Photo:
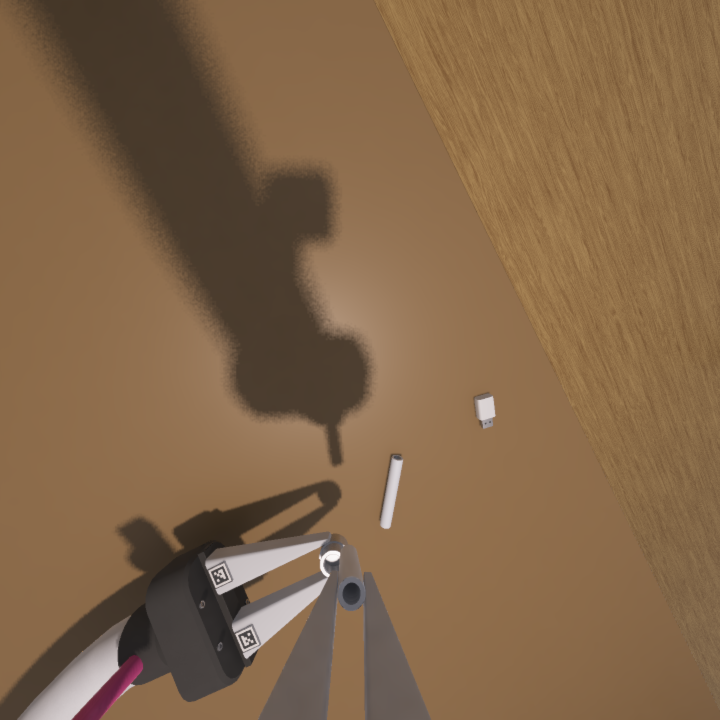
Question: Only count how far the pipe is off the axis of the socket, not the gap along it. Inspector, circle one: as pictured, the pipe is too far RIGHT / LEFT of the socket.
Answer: Right
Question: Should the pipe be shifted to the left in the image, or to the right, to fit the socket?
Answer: It should be shifted to the left.
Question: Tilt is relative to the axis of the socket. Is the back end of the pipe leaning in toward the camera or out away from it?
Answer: toward
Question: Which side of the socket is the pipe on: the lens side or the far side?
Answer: the lens side
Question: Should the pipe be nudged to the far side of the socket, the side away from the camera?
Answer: Yes
